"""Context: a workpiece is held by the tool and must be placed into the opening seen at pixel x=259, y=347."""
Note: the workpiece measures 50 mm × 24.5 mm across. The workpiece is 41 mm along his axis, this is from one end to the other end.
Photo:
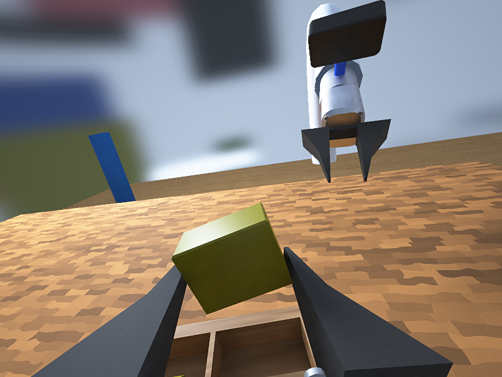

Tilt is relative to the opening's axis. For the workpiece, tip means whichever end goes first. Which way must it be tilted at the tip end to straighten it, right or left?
left
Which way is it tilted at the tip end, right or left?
right
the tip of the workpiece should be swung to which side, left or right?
left
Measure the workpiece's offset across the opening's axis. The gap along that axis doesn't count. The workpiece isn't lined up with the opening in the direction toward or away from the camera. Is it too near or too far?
Too far
